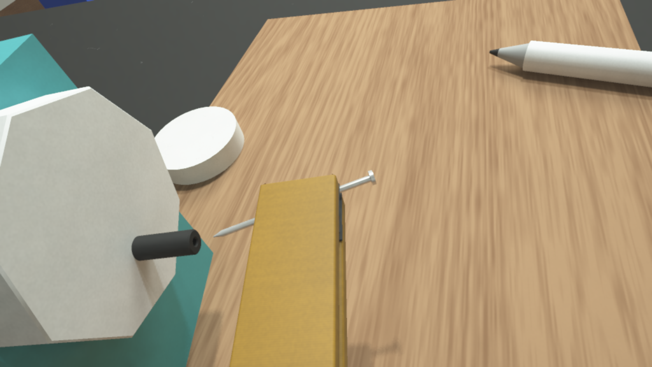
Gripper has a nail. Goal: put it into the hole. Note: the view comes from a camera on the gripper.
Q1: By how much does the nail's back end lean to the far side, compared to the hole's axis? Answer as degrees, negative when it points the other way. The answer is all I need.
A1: 6.0

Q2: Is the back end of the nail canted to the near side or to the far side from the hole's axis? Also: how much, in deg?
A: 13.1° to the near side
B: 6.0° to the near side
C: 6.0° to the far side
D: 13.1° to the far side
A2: C

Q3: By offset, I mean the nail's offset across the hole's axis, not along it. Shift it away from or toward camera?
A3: Toward

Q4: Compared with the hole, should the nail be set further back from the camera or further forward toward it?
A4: Further forward

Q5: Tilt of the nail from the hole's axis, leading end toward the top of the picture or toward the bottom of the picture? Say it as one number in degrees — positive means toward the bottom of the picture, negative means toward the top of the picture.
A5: 13.4

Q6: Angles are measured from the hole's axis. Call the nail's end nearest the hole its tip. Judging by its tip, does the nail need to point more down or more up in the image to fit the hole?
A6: up
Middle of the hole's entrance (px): (195, 241)
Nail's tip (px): (213, 236)
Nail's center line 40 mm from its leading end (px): (351, 185)
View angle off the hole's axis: 60.6°
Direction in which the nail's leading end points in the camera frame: [-0.94, 0.35, 0.05]
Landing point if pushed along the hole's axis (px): (198, 238)
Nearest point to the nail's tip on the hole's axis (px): (210, 239)
